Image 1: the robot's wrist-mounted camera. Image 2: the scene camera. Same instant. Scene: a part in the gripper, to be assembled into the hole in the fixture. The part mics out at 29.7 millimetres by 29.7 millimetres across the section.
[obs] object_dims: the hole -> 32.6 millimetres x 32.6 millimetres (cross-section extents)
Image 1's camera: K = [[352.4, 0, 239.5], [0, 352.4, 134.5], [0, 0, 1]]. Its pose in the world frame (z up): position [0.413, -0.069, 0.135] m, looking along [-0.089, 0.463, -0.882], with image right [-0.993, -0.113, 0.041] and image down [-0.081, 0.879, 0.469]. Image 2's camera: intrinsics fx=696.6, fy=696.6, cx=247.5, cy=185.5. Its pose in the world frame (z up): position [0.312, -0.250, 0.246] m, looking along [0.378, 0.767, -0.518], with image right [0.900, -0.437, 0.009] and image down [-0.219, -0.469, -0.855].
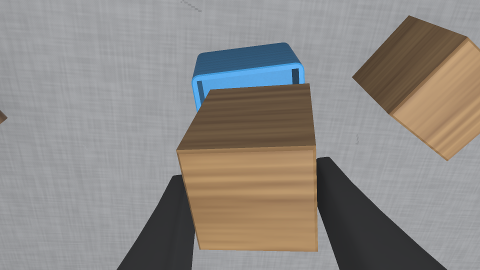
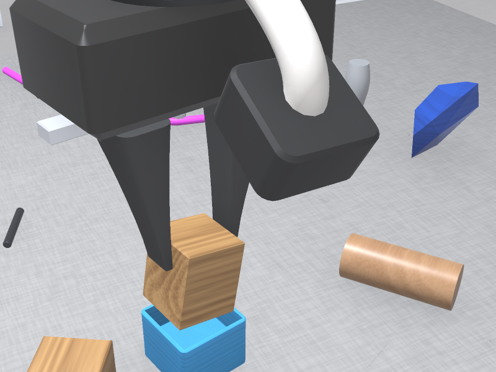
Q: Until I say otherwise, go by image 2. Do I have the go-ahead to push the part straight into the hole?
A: No. Swing the part's back end 8.6° left and 5.4° toward the camera, pivoting on its leading end. Shift the part 2 mm right and 2 mm away from the camera. Then guide it straight in.
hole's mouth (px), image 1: (252, 120)
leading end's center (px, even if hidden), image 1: (263, 129)
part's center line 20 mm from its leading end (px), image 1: (257, 164)
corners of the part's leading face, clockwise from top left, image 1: (213, 90), (307, 84), (309, 165), (225, 167)
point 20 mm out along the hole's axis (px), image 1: (257, 150)
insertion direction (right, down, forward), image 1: [-0.04, -0.47, 0.88]
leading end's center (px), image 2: (187, 304)
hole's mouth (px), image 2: (193, 314)
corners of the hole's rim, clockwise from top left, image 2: (144, 310), (201, 282), (242, 318), (184, 349)
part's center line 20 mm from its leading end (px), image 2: (192, 267)
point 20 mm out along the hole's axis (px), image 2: (191, 280)
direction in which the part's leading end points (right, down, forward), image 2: [-0.15, 0.90, 0.42]
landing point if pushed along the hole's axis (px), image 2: (188, 317)
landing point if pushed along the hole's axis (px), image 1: (260, 119)
